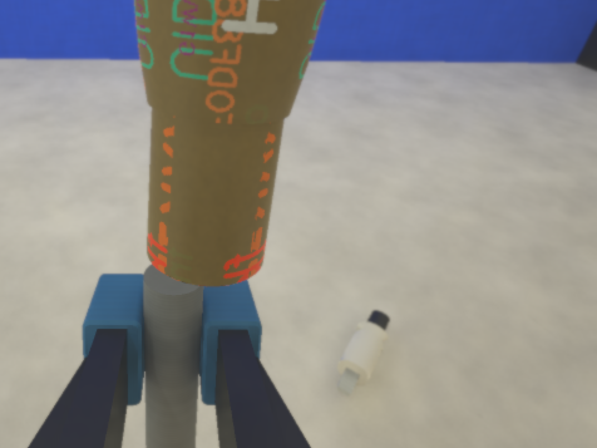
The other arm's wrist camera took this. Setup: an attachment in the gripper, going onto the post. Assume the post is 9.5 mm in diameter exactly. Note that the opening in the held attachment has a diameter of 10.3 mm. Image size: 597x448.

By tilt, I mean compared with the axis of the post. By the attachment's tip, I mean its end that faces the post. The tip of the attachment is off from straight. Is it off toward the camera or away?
toward
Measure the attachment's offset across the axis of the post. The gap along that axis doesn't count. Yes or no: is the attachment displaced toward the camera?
Yes
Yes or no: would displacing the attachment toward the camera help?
No
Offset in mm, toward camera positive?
10.3 mm
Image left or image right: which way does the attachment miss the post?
Image right
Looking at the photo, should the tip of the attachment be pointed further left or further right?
It should be pointed further right.
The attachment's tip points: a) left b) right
a
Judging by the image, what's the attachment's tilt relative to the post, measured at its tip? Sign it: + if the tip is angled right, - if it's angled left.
-2°
